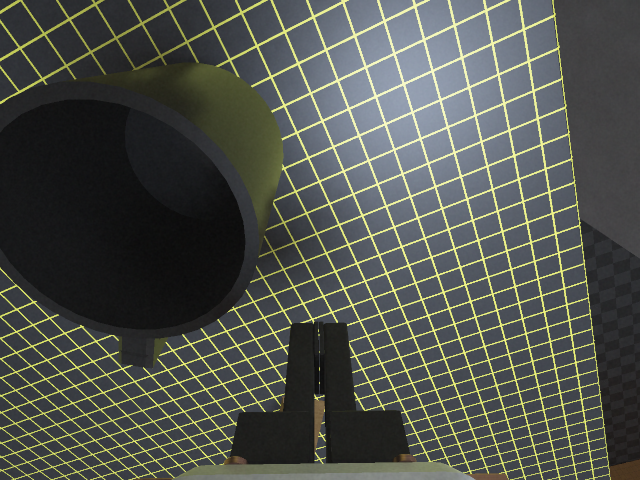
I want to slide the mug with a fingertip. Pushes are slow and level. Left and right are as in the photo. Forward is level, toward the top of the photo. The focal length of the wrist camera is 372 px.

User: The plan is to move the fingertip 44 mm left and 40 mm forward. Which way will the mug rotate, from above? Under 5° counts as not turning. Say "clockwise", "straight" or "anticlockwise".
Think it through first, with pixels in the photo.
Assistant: The push goes from (319, 341) to (172, 244).
In the photo, it goes mostly left.
The center of mass is at (176, 191). Projected to the push's height, it's at (144, 225).
The push's line passes through the center of mass.
Pushing left, through the center of mass, slides it with almost no turn.
Answer: straight

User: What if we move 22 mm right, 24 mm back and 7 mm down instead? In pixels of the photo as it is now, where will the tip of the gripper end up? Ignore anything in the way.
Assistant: (373, 372)

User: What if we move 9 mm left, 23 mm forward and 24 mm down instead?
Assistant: (294, 252)

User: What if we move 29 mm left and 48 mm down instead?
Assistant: (257, 268)

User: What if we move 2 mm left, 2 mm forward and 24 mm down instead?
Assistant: (312, 296)
